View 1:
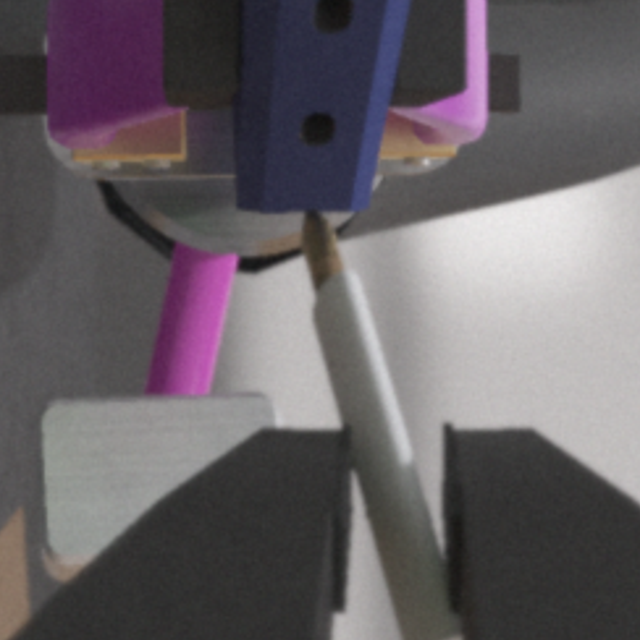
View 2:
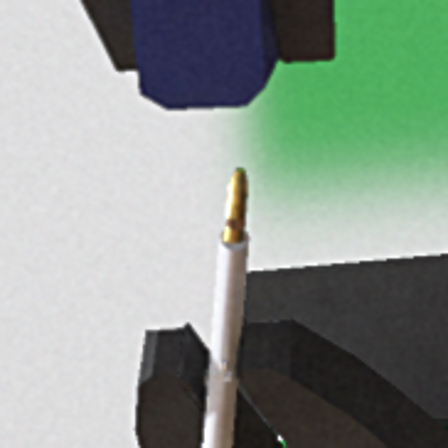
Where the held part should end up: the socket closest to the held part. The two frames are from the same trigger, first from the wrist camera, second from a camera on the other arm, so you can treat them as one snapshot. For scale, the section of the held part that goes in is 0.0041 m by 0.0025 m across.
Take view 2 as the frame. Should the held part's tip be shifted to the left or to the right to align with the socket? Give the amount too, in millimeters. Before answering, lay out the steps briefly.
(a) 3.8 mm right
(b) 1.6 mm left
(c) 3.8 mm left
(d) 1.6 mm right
Leading end at [240, 169], socket at [221, 88]
Gap along the axis ≈ 10.6 mm
Pushed straight in, it lands at [234, 86]
Its miss has a component of 12.9 px to the right
Scale that way ≈ 8.19 px/mm
Offset = 12.9 / 8.19 = 1.6 mm
Answer: b
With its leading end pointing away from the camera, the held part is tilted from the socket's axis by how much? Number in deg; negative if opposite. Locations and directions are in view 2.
-2
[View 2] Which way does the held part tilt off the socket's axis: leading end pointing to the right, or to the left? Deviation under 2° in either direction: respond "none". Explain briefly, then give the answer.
Leading end at [240, 169]
30 mm back along its center line: [222, 390]
If it were straight, that would be at [256, 392]
The difference has a component of 34.1 px to the left
At about 7.68 px/mm, that's 34.1 / 7.68 = 4.4 mm
Its rear end leans asin(4.4 / 30) = 8° that way, so its leading end points to the right
Answer: right
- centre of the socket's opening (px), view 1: [317, 129]
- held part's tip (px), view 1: [310, 215]
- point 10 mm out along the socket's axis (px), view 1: [326, 216]
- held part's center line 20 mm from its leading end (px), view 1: [369, 421]
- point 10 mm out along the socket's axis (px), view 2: [227, 167]
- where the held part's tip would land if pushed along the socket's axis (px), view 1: [302, 122]
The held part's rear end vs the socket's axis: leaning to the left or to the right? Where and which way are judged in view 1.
right
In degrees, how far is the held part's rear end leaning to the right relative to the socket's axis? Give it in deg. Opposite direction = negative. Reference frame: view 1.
+9
